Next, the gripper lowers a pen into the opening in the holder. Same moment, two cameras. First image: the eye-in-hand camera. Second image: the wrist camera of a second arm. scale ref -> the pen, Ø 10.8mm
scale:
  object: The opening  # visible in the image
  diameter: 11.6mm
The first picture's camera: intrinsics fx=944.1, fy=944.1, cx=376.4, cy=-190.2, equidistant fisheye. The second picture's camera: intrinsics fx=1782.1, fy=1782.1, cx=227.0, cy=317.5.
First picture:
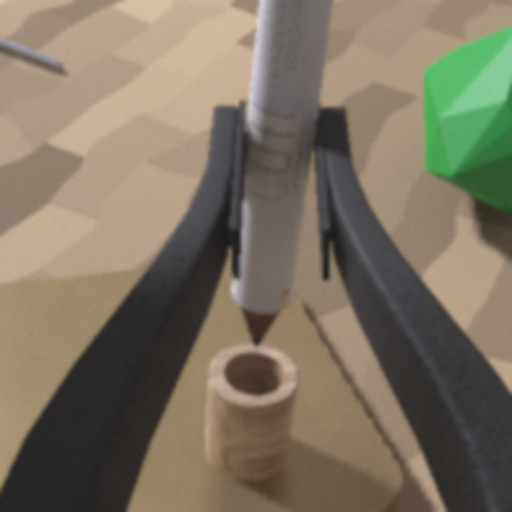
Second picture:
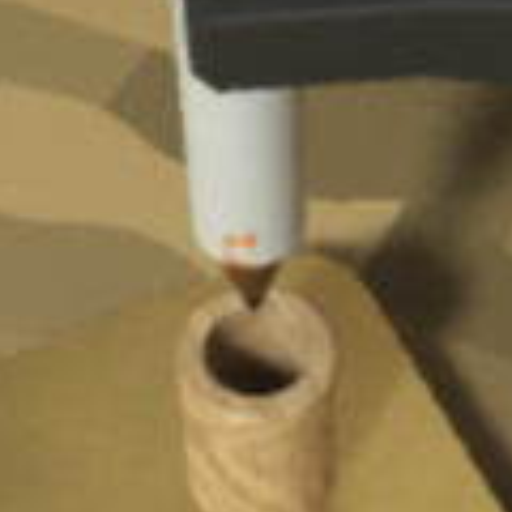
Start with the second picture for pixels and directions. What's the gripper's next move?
It's lined up and straight, so slide it straight in.
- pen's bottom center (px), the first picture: [256, 344]
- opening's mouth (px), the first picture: [254, 373]
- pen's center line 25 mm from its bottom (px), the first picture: [267, 246]
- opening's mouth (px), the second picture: [257, 350]
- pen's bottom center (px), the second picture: [253, 306]
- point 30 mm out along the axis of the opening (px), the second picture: [249, 167]
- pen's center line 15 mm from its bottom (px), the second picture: [249, 213]
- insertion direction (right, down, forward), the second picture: [0.04, 0.57, 0.82]
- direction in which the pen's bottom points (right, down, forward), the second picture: [0.04, 0.57, 0.82]
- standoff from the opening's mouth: 8.4 mm
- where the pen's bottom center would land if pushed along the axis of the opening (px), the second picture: [255, 352]
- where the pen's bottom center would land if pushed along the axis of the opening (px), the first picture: [253, 373]
